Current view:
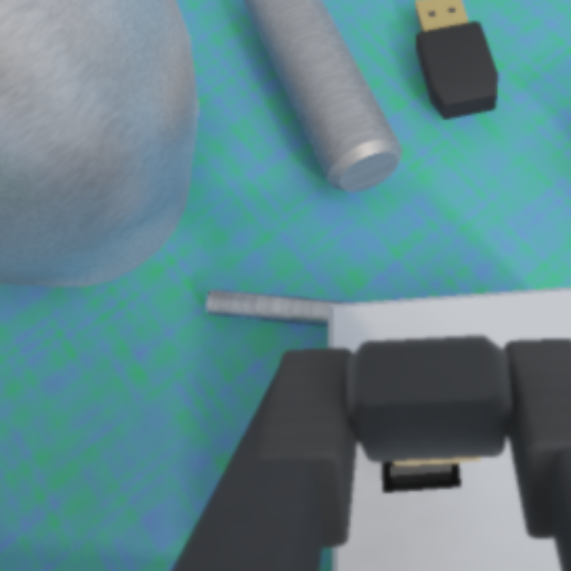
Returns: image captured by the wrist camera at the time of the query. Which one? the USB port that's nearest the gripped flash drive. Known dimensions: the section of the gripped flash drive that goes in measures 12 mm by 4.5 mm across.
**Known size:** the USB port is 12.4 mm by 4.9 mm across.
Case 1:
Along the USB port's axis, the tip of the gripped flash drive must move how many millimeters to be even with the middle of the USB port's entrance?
Hard to tell when looking along the axis: probably 8 to 22 mm. A side view would settle it.
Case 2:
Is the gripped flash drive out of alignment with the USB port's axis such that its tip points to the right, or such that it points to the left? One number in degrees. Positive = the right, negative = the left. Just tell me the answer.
+2
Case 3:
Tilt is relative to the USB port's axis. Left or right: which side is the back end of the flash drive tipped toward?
Left
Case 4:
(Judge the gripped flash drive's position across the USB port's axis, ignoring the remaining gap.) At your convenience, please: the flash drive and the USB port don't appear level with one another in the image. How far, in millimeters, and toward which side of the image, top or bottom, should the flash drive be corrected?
Toward the bottom, 1.6 mm
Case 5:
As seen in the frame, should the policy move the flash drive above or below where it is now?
Below
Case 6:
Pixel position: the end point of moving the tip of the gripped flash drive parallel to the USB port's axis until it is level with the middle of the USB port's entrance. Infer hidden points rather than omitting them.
(436, 463)
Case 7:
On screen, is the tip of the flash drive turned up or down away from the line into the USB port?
down
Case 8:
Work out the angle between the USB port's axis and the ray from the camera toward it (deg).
7 degrees
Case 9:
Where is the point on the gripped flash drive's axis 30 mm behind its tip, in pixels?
(427, 383)
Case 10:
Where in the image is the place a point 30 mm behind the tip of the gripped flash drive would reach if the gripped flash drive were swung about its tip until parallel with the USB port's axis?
(436, 398)
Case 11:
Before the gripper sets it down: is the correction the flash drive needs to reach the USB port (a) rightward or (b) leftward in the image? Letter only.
b
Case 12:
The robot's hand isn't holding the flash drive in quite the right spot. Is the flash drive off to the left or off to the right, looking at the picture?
It's off to the right.
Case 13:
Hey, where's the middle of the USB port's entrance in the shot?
(420, 474)
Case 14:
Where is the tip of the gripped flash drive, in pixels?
(436, 447)
